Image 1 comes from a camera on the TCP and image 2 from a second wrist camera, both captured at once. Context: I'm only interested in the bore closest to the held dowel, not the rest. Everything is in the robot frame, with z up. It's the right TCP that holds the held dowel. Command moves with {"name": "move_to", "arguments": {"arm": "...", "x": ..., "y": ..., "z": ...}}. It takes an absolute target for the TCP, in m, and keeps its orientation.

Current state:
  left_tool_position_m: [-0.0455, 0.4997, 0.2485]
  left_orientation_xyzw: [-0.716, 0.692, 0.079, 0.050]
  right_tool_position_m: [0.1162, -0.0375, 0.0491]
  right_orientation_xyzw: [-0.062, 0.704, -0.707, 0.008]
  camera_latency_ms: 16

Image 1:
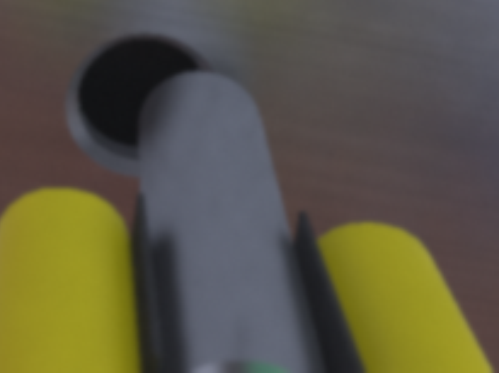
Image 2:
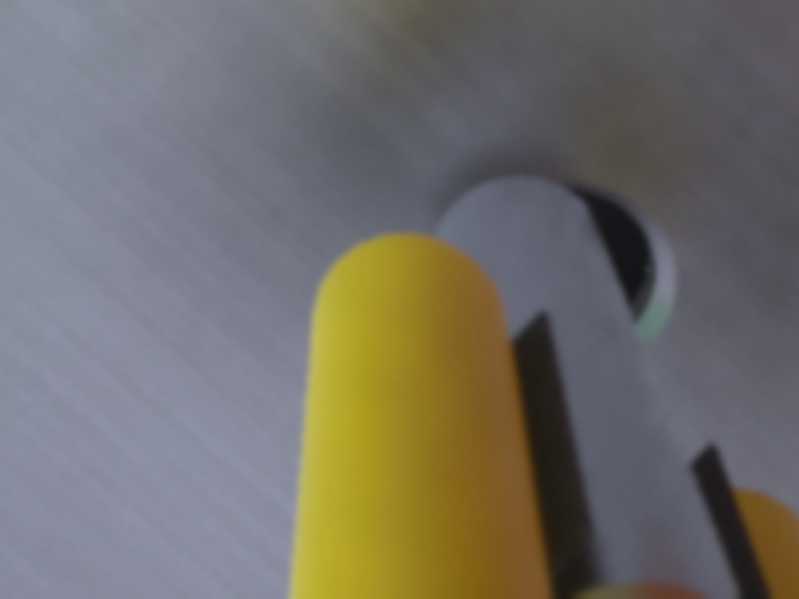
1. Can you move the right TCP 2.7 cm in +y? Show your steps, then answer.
Now at [0.1162, -0.0375, 0.0491]
Move by [0.0000, 0.0270, 0.0000]
x: 0.1162 + 0.0000 = 0.1162
y: -0.0375 + 0.0270 = -0.0105
z: 0.0491 + 0.0000 = 0.0491
Answer: {"name": "move_to", "arguments": {"arm": "right", "x": 0.1162, "y": -0.0105, "z": 0.0491}}
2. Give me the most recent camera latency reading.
16 ms
